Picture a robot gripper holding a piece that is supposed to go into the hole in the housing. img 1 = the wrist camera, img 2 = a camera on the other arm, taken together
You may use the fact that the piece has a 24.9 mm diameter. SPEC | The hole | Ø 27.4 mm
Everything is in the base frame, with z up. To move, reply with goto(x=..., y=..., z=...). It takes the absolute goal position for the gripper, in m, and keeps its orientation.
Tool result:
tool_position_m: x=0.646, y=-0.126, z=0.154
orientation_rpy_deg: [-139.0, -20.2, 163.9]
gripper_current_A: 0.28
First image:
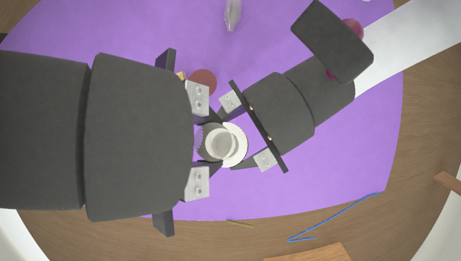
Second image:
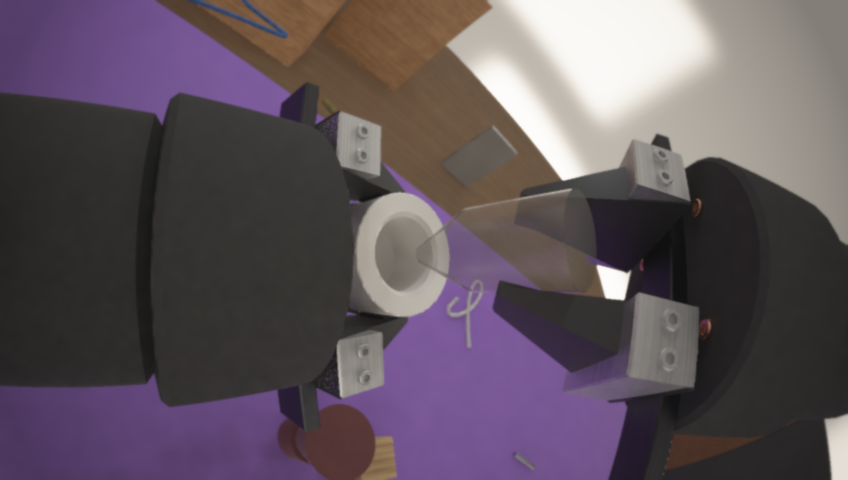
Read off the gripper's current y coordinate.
-0.126
